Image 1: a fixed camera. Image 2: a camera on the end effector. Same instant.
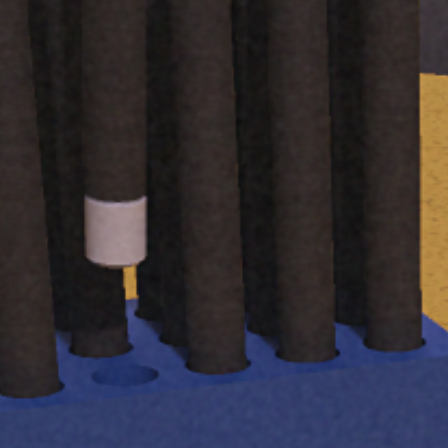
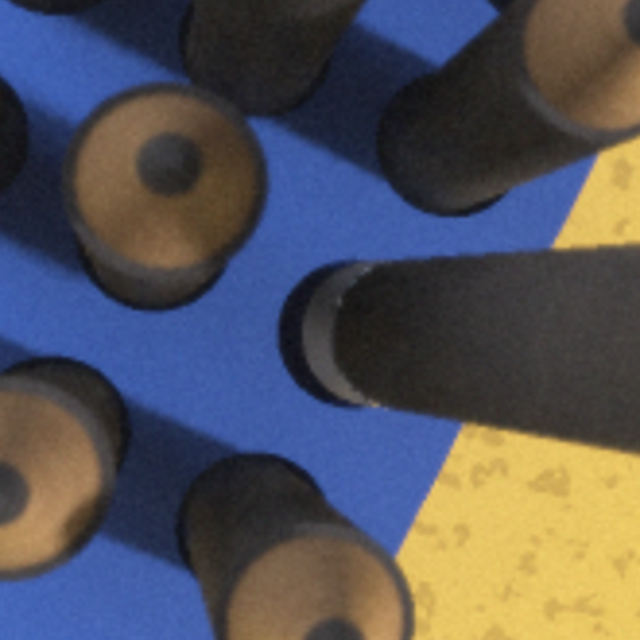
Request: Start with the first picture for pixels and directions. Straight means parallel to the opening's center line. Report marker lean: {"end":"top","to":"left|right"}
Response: {"end":"top","to":"right"}
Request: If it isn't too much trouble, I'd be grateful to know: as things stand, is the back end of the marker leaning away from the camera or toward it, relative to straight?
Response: Toward
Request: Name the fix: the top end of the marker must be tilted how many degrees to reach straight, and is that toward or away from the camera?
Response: 5 degrees away from the camera
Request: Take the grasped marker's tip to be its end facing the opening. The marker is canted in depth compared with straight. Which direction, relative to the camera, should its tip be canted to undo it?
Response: Toward the camera
